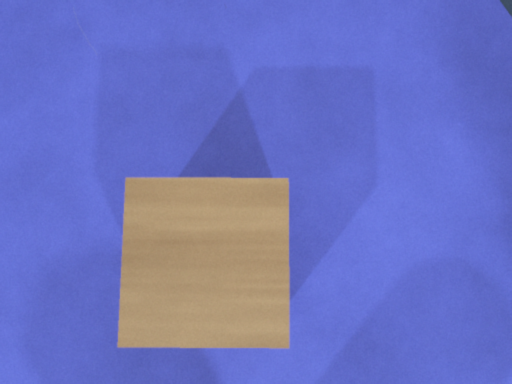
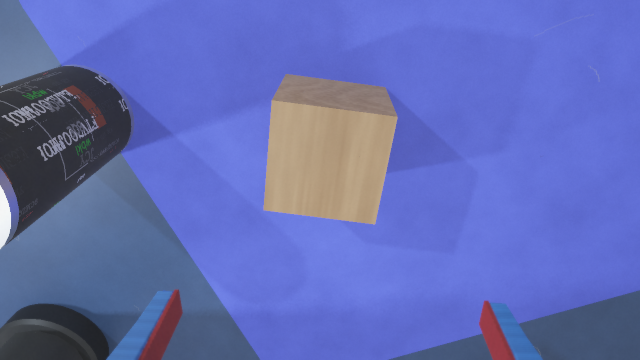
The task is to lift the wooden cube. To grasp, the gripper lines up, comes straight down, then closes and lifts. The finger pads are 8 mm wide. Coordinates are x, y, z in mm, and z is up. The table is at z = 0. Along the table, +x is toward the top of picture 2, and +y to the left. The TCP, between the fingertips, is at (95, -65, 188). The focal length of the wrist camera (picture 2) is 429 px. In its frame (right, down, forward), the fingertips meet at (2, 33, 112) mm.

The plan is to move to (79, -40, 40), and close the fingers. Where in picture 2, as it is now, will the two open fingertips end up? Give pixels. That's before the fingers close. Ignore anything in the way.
(225, 148) and (357, 152)

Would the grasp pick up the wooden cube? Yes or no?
No
